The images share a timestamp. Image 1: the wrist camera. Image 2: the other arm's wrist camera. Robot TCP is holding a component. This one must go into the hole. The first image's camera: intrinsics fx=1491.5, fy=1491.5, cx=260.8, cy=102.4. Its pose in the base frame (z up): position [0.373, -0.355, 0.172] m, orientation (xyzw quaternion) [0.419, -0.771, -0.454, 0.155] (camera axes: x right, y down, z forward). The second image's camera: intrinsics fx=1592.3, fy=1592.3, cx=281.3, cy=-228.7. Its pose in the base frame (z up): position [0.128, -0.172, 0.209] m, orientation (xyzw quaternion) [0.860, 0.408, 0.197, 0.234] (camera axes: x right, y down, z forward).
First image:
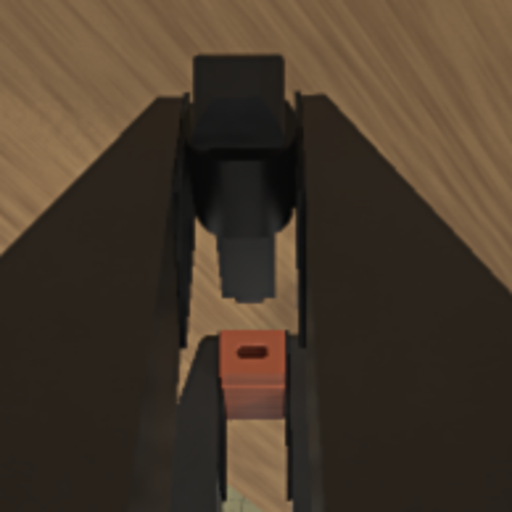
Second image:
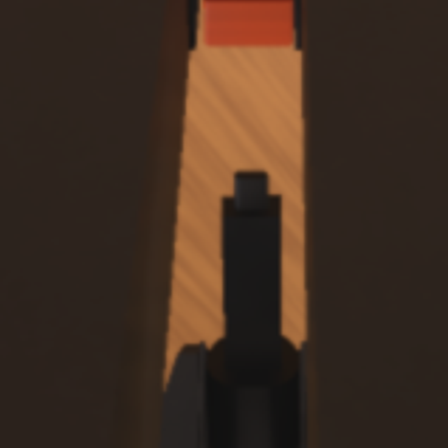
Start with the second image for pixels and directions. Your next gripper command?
It's lined up and straight, so guide it straight in.

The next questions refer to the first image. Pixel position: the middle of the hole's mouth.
(252, 351)

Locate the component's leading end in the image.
(249, 299)

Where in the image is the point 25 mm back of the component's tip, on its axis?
(245, 219)

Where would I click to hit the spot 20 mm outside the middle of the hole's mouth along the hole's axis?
(249, 300)

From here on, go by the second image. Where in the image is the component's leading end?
(250, 174)

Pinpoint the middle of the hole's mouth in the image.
(249, 26)

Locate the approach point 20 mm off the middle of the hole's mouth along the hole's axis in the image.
(250, 171)

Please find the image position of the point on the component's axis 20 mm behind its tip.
(252, 303)

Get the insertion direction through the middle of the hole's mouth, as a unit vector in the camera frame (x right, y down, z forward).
[0.00, -0.87, -0.49]

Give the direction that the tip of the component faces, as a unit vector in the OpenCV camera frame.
[0.00, -0.87, -0.49]

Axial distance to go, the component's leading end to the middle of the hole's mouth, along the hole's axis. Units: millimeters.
20.5 mm

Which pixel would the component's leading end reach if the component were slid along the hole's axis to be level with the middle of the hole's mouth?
(249, 26)

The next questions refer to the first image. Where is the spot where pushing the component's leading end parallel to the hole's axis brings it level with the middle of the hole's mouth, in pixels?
(252, 351)

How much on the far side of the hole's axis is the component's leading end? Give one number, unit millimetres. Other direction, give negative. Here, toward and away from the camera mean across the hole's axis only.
0.0

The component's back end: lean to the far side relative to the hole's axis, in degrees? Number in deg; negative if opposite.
0
